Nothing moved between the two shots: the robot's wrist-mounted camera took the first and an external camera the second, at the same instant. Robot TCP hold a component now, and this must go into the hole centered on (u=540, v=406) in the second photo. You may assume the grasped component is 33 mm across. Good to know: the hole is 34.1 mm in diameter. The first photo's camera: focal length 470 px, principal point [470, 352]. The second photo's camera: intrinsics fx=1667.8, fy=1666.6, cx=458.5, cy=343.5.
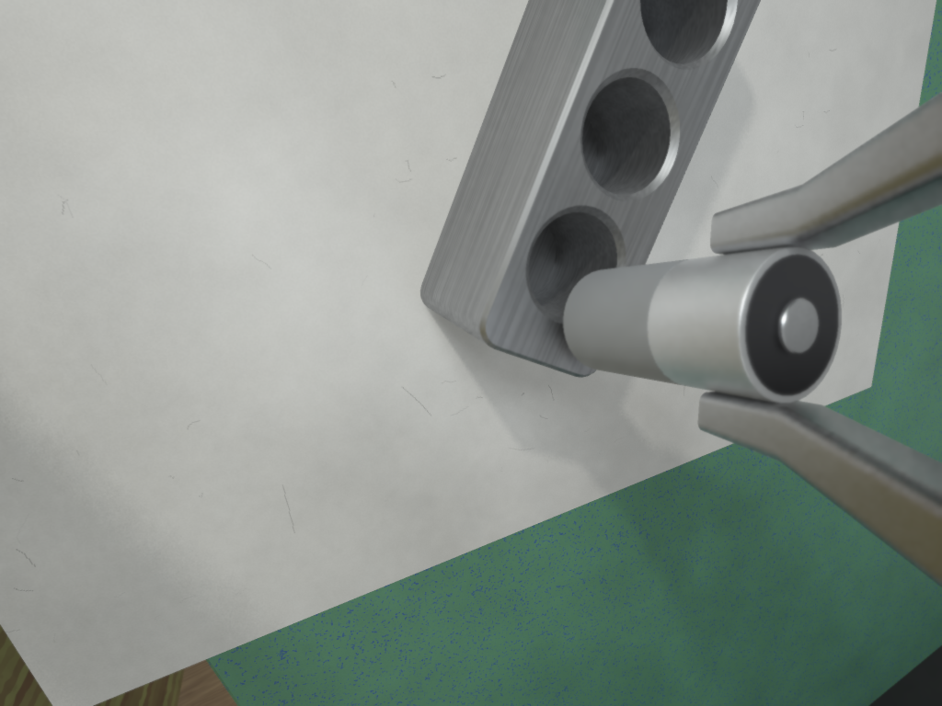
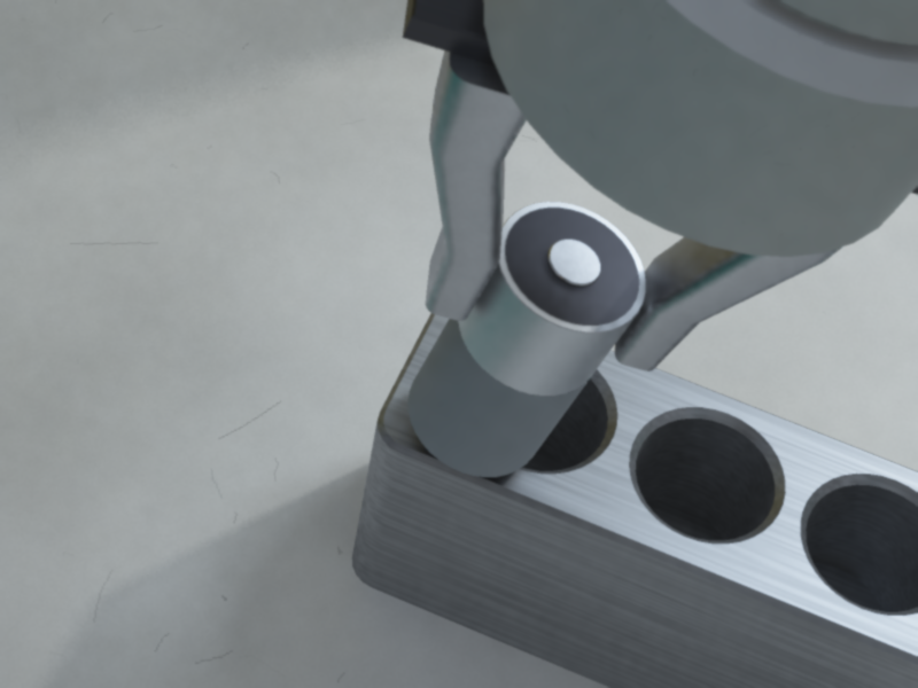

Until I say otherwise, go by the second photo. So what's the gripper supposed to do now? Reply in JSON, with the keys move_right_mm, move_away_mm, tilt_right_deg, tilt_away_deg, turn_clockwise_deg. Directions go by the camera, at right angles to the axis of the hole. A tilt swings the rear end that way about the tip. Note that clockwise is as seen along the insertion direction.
{"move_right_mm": 14.2, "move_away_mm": 12.2, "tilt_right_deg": -11, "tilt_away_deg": -1, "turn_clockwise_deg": 0}
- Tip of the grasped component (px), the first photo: [604, 320]
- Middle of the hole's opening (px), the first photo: [578, 267]
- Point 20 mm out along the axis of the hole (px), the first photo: [618, 274]
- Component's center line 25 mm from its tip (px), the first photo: [663, 322]
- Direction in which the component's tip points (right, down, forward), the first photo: [-0.39, -0.08, 0.92]
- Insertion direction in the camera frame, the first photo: [-0.37, -0.27, 0.89]
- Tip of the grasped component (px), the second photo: [474, 415]
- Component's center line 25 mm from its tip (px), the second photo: [512, 358]
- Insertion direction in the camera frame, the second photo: [-0.14, 0.58, 0.80]
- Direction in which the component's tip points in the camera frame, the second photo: [-0.32, 0.54, 0.78]
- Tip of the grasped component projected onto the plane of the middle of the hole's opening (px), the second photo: [471, 429]
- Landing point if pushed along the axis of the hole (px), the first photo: [593, 316]
